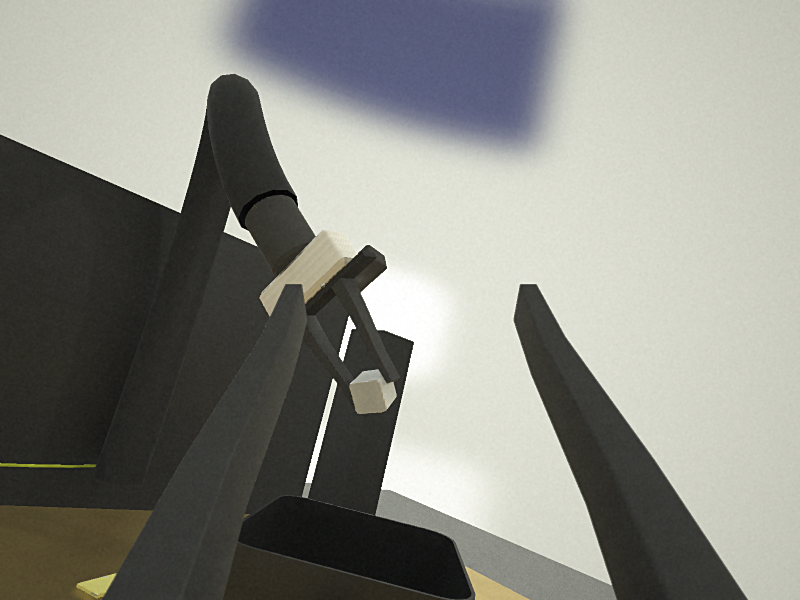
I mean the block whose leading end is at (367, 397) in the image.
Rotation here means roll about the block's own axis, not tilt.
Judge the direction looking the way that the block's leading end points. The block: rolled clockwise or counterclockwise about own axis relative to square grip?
Counterclockwise
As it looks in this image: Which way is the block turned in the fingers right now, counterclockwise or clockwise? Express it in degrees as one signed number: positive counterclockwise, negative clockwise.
-28.0
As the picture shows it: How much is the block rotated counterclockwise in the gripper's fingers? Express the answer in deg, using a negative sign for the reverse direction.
-28.0
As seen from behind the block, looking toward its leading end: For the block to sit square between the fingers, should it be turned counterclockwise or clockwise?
Clockwise
